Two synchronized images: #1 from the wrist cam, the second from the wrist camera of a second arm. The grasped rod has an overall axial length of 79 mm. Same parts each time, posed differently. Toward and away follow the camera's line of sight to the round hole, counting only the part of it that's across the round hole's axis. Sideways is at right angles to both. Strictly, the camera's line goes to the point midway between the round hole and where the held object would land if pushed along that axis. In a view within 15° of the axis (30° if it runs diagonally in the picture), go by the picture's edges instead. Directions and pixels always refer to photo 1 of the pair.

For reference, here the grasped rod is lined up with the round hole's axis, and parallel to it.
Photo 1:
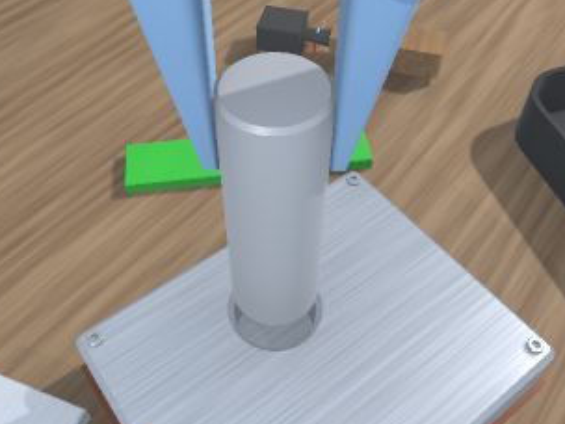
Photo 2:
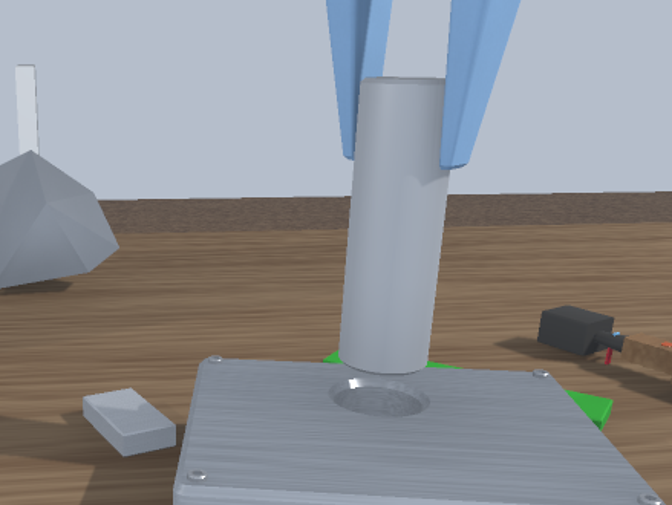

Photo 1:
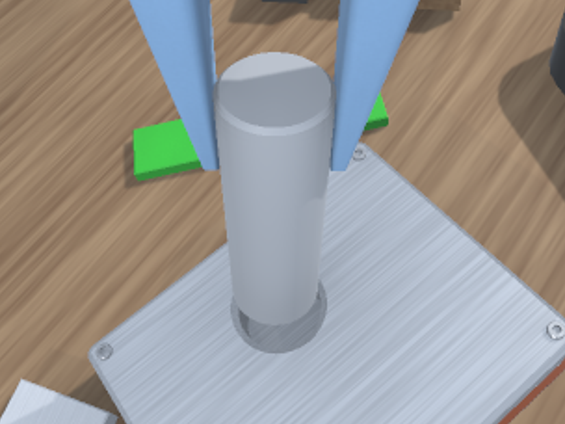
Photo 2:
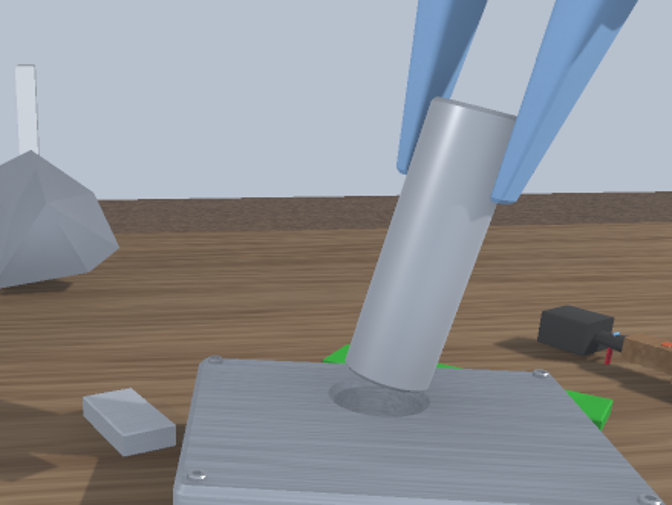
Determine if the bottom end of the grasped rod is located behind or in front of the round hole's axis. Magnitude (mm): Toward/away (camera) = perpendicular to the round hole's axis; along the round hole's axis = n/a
2.8 mm behind
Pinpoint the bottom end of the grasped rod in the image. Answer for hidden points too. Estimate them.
[275, 288]
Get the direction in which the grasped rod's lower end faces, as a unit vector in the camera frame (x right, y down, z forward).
[0.01, 0.66, 0.75]

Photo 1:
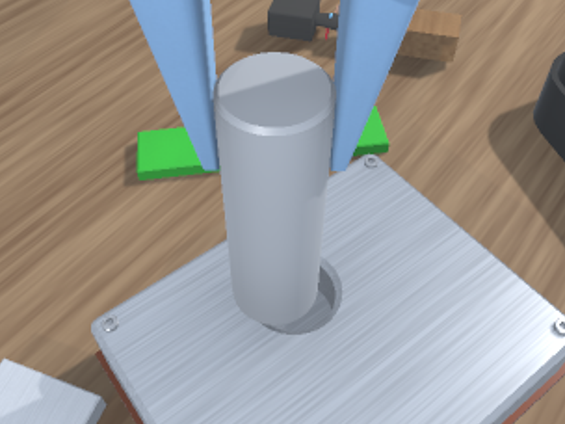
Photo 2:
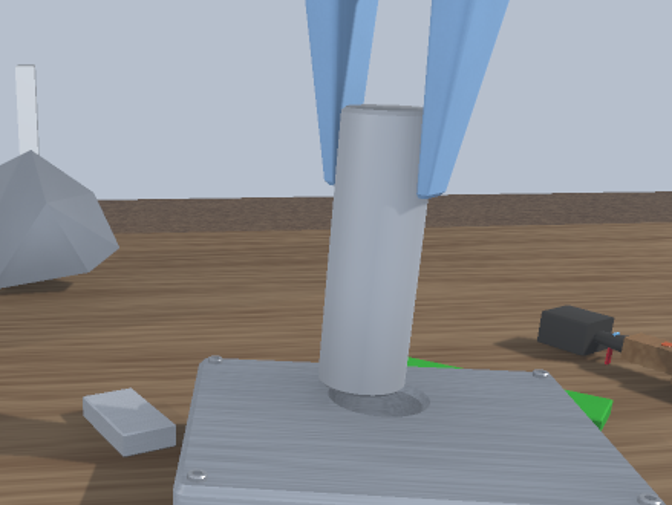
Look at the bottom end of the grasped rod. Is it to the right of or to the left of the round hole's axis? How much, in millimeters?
5.6 mm left
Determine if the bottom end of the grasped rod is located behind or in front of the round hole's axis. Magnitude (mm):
1.5 mm in front
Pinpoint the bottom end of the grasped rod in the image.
[275, 288]
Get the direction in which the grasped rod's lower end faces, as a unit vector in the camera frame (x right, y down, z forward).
[0.01, 0.66, 0.75]

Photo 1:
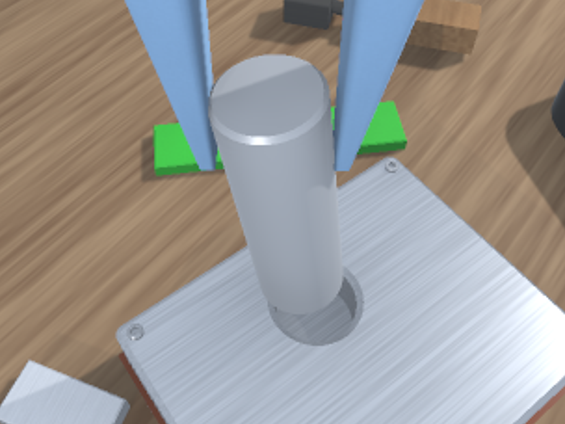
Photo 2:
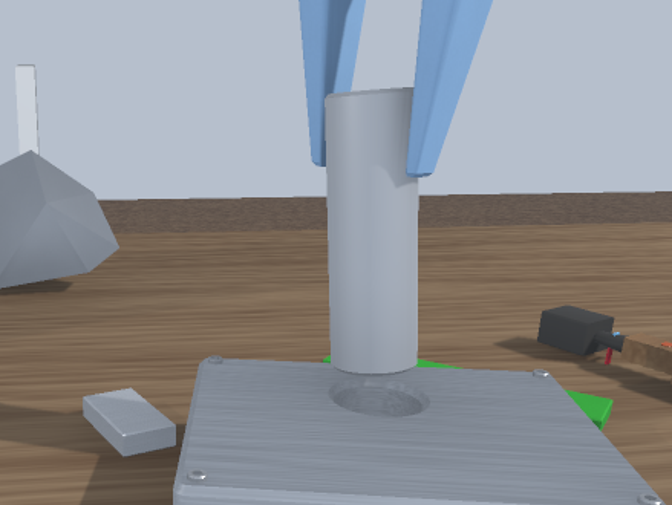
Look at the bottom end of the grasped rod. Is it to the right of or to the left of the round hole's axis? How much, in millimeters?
4.9 mm left
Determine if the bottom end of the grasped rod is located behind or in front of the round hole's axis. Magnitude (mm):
3.2 mm behind
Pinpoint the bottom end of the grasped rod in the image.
[301, 276]
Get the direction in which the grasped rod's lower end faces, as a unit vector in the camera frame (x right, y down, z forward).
[0.13, 0.61, 0.79]

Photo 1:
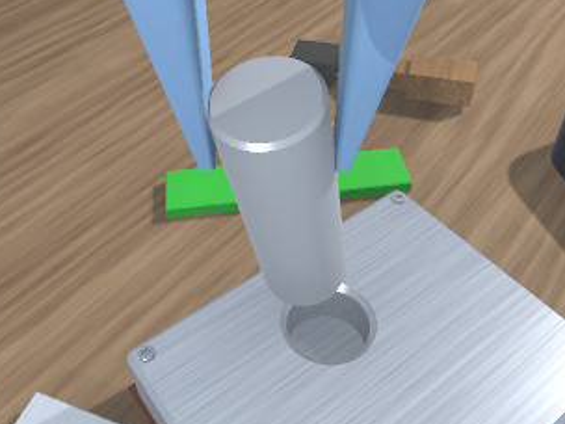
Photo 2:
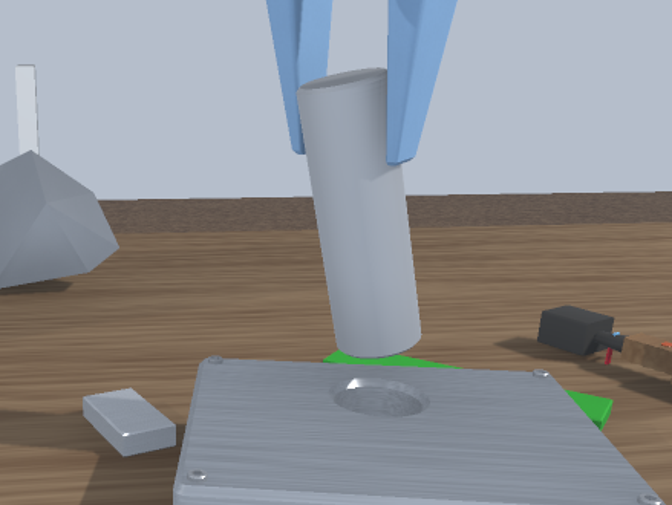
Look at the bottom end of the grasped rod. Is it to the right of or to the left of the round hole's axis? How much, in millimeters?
7.9 mm left
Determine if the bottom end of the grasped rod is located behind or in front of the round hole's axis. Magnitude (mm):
9.6 mm behind
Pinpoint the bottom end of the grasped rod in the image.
[304, 268]
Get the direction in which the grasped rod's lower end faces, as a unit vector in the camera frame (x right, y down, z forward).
[0.14, 0.56, 0.81]
